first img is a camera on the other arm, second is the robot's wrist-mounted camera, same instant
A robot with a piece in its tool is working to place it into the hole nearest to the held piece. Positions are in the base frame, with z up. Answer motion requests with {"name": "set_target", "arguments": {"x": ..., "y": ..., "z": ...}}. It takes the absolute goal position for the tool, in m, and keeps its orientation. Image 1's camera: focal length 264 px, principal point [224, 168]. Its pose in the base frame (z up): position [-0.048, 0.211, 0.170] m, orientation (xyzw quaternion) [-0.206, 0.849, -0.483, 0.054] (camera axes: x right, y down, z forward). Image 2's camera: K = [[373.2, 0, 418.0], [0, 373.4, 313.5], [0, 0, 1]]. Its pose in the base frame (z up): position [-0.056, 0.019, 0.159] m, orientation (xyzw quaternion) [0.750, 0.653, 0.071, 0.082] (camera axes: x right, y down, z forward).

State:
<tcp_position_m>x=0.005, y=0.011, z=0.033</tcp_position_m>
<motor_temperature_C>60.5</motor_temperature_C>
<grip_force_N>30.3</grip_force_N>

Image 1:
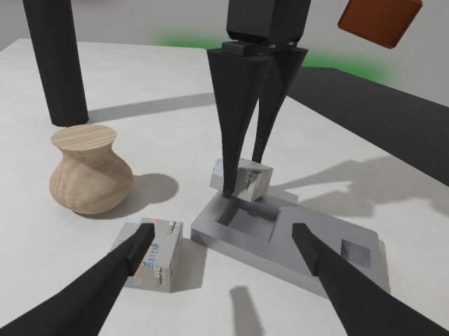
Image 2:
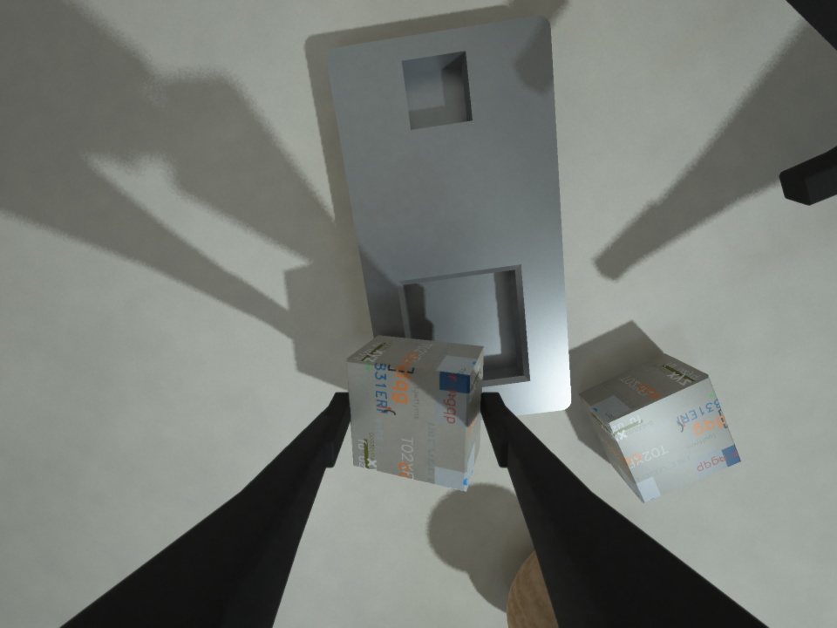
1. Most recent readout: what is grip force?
30.3 N
